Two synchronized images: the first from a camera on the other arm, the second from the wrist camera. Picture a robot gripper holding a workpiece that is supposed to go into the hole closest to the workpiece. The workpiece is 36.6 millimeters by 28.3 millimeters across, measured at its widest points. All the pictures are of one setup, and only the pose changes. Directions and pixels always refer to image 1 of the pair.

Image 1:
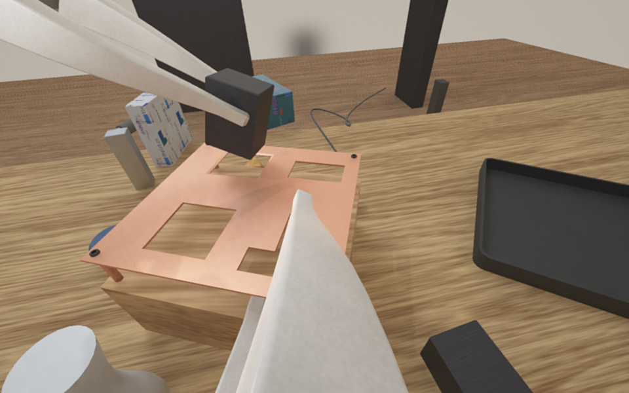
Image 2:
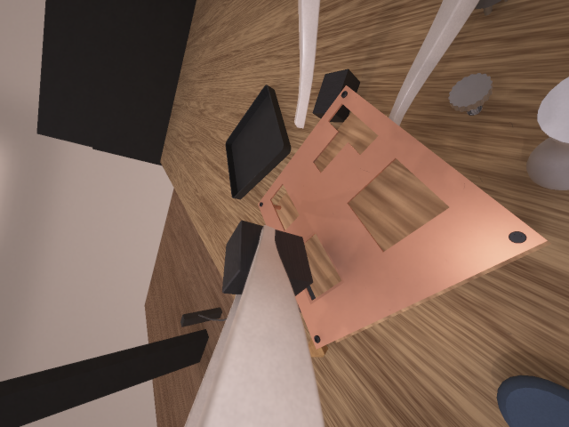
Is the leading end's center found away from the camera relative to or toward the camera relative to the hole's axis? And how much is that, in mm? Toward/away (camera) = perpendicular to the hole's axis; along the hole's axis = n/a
away, 0.2 mm

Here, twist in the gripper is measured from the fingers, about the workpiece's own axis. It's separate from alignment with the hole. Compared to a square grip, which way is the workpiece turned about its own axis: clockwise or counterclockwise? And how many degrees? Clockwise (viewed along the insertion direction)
clockwise, 21°

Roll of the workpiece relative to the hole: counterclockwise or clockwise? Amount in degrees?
clockwise, 1°
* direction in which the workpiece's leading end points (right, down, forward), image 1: [-0.26, 0.74, 0.62]

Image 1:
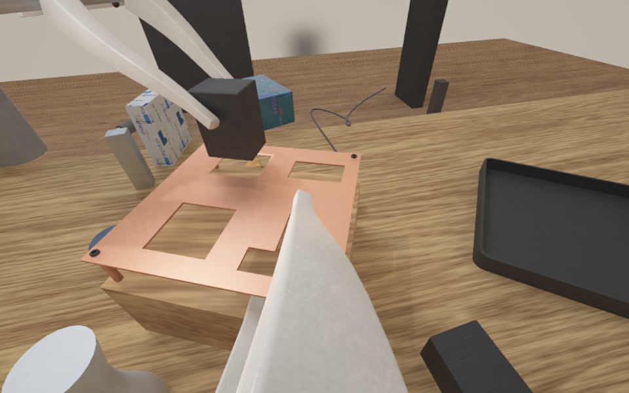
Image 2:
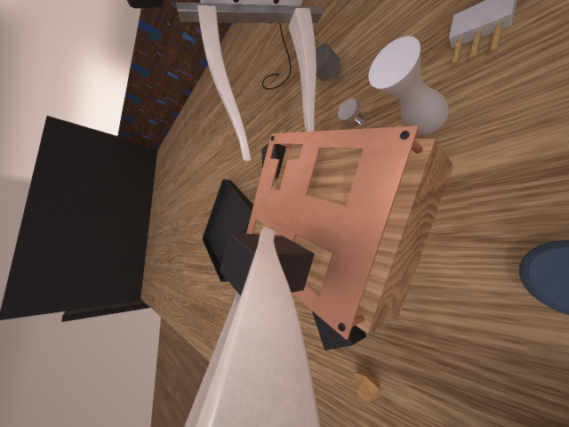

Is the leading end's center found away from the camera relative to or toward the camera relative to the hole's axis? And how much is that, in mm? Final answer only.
toward, 1.4 mm

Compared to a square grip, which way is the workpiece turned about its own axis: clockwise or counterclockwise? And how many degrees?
counterclockwise, 14°

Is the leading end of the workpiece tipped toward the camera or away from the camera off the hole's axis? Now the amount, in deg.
0°

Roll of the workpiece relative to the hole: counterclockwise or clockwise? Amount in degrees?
0°
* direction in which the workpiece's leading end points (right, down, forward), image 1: [0.03, 0.76, 0.65]
